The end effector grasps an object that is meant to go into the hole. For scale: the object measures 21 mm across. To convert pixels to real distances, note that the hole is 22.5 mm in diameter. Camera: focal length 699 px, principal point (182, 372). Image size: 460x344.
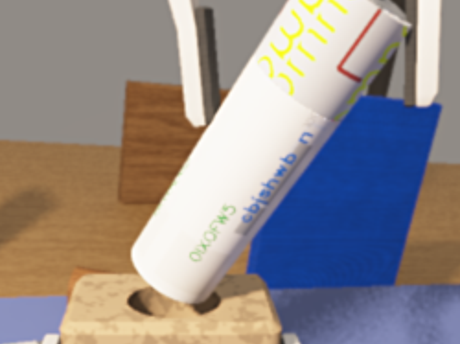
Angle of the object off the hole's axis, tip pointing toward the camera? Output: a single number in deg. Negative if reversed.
-16

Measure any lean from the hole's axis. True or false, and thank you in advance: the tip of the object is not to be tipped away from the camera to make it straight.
True

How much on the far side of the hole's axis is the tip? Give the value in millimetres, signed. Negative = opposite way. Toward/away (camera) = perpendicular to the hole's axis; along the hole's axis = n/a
2
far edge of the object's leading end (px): (176, 250)
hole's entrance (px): (174, 300)
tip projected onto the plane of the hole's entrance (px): (171, 297)
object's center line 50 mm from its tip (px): (299, 86)
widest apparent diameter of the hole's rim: 94 px
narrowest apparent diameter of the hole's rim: 34 px
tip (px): (171, 272)

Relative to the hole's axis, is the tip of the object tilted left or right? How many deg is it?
left, 30°

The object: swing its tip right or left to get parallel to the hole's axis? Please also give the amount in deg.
right, 30°
